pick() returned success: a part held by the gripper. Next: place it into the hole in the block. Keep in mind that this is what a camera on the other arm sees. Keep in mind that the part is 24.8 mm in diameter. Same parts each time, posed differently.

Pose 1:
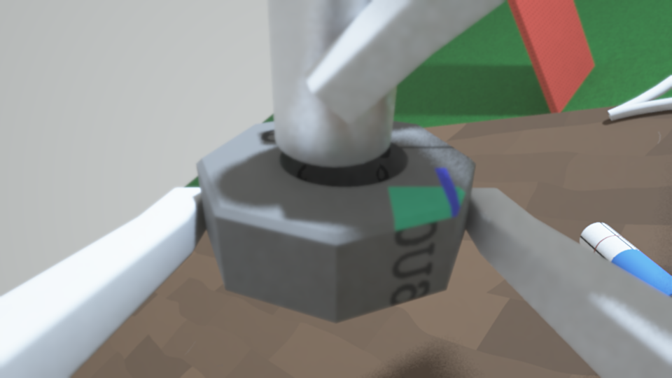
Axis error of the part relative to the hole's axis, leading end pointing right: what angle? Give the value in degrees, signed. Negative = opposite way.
-1.5
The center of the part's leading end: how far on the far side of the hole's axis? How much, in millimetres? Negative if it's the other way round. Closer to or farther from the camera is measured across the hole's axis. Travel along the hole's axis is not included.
0
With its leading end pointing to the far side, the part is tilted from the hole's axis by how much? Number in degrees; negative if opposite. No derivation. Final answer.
6.8
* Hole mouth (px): (343, 156)

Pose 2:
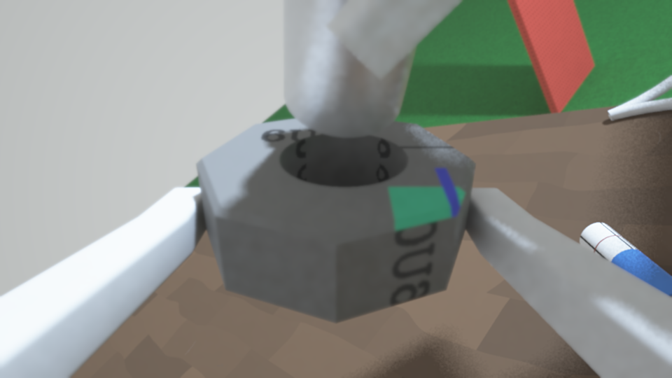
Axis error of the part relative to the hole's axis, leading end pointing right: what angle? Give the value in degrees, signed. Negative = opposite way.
-5.1
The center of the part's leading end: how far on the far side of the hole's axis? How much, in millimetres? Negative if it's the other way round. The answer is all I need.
2
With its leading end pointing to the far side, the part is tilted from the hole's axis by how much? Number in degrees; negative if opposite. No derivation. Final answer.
23.5
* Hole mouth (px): (343, 156)

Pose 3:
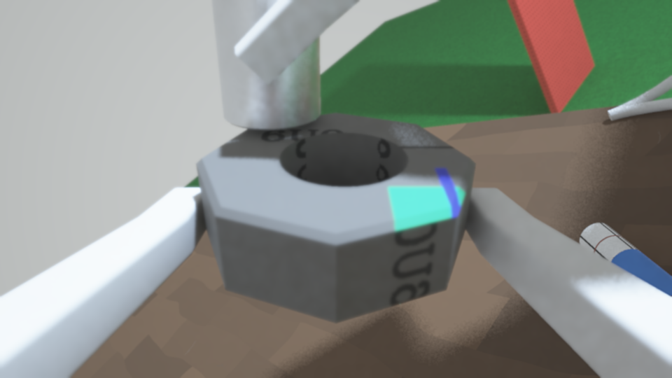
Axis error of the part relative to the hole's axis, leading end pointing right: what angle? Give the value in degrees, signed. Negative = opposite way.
-0.4
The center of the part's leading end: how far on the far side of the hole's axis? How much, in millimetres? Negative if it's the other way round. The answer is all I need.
24
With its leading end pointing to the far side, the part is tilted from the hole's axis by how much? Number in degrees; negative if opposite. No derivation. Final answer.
-2.3
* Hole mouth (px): (343, 156)

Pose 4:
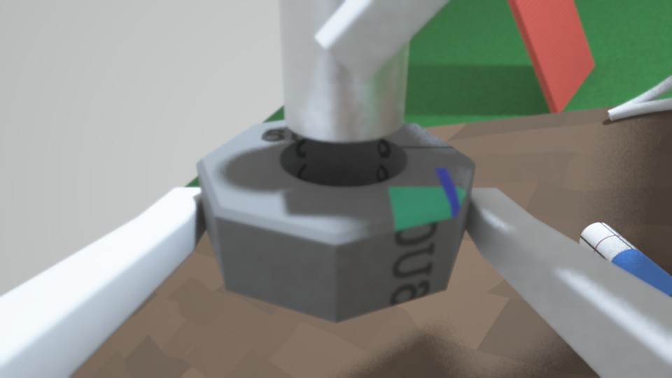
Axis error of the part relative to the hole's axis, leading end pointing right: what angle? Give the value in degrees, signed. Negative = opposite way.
0.0
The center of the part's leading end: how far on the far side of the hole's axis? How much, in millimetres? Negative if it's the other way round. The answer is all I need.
0
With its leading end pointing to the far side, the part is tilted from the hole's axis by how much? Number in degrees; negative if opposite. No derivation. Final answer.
0.0
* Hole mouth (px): (343, 156)
